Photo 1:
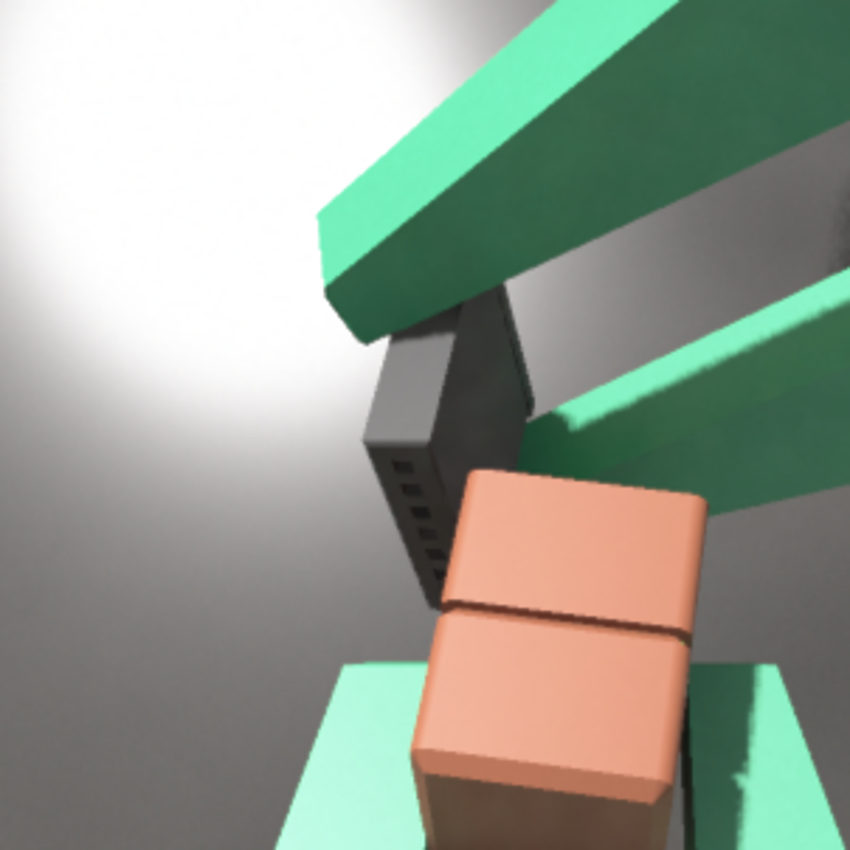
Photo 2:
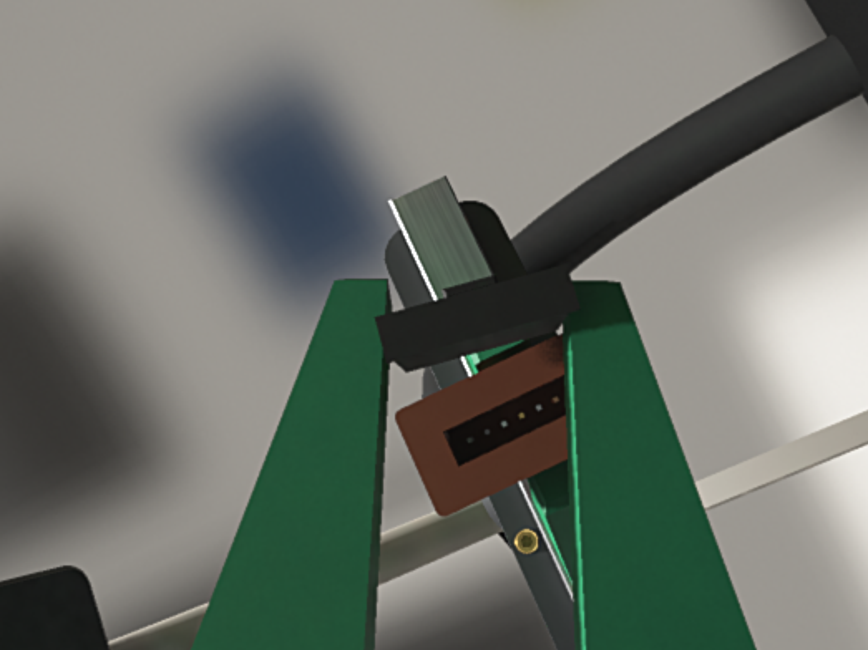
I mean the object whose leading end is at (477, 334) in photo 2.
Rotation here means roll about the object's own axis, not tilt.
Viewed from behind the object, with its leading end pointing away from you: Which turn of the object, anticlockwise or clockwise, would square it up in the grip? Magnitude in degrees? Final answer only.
Clockwise, 16.1°

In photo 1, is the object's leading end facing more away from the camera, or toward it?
Toward

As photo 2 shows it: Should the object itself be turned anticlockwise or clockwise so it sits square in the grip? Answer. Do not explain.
Clockwise
